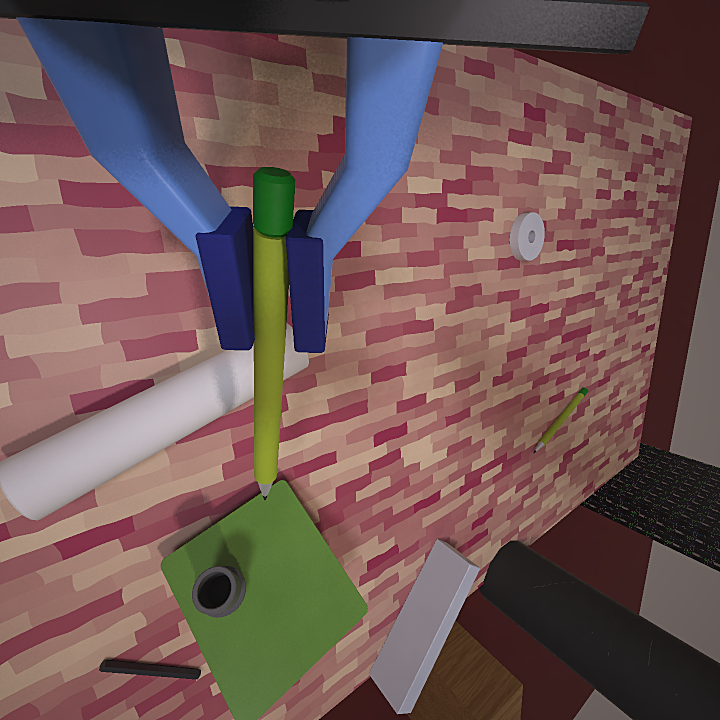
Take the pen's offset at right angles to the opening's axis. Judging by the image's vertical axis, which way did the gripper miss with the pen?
Up
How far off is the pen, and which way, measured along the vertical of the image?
29 mm toward the top
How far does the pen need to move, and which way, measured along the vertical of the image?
29 mm toward the bottom
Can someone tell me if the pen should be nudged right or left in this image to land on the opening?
It should be nudged left.
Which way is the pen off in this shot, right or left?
It's off to the right.
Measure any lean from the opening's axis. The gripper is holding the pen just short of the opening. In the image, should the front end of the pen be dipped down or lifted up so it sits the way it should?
up
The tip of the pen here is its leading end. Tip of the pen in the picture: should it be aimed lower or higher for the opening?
higher
